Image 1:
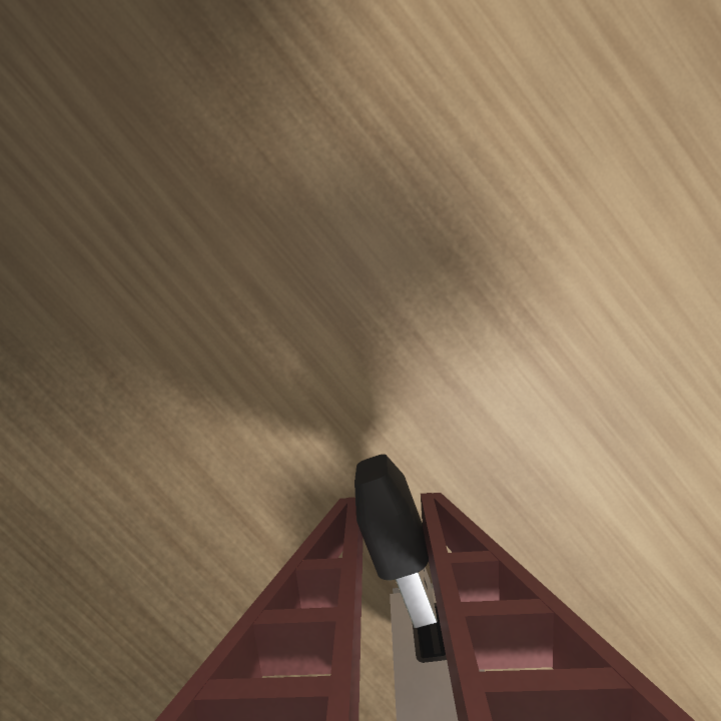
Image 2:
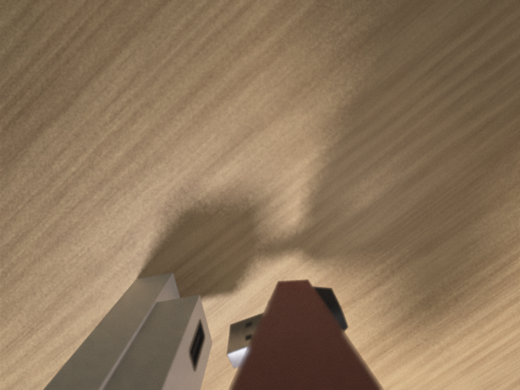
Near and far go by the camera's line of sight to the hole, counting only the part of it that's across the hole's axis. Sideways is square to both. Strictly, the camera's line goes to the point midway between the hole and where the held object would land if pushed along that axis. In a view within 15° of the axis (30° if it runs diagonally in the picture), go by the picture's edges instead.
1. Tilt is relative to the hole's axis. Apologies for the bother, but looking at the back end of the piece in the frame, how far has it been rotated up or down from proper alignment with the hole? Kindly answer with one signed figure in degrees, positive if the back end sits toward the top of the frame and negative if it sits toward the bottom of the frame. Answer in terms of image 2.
+10°
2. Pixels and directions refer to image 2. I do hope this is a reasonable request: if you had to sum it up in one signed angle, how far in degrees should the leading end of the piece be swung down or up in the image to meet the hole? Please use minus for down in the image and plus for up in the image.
+10°
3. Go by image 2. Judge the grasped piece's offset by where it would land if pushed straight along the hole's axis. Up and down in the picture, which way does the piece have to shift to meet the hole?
Up
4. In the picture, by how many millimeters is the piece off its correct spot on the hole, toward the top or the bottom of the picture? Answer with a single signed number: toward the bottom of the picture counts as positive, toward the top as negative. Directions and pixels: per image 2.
+1.7 mm
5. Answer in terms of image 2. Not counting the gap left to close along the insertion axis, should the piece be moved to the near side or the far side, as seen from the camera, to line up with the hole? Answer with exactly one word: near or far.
far
